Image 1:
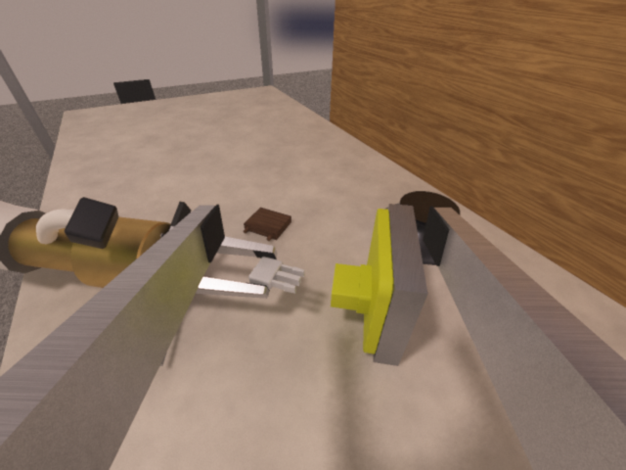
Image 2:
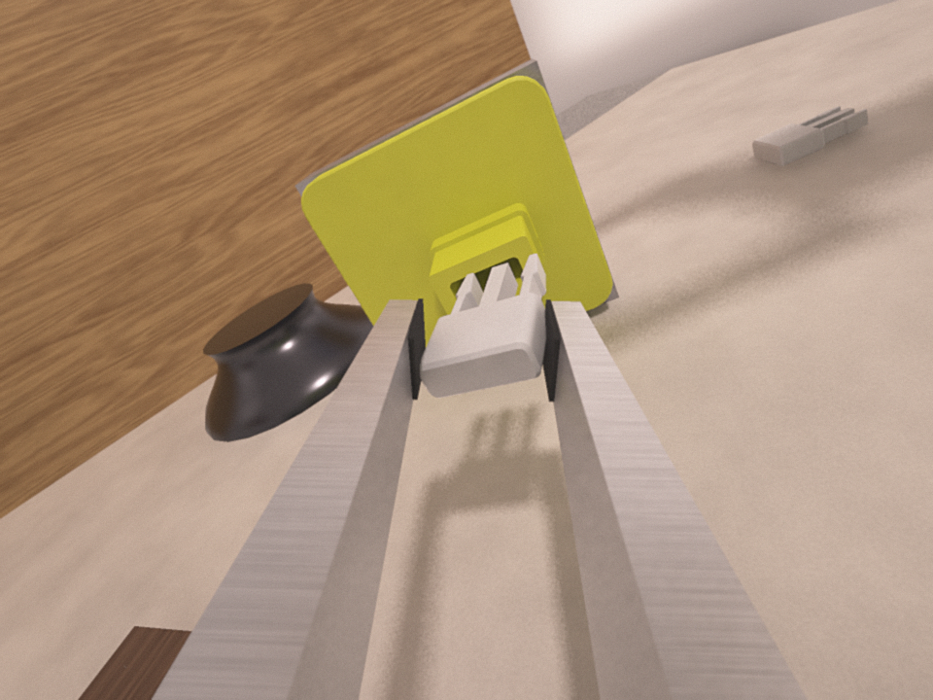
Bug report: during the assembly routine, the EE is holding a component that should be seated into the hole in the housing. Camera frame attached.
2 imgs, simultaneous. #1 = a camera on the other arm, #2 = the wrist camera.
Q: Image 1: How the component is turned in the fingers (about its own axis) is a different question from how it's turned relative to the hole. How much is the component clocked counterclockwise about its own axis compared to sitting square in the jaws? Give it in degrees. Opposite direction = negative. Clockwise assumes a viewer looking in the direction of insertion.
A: 25
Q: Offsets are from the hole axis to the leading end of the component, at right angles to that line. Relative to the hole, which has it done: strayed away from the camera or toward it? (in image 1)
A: toward
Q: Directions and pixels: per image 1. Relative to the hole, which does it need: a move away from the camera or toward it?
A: away
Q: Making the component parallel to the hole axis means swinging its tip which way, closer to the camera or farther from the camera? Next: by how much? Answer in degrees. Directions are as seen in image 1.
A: 10° farther
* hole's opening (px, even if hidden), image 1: (333, 284)
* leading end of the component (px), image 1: (300, 281)
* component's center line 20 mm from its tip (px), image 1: (279, 275)
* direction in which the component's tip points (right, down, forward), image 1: [0.93, 0.21, -0.30]
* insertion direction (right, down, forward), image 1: [0.99, 0.11, -0.11]
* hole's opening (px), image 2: (487, 281)
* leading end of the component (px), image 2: (505, 275)
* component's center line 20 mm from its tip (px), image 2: (493, 315)
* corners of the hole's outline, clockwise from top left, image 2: (448, 284), (516, 255), (526, 278), (459, 305)
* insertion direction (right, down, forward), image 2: [0.03, -0.51, 0.86]
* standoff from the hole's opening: 28 mm
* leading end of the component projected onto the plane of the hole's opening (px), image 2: (502, 242)
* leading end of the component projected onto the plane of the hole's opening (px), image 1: (332, 285)
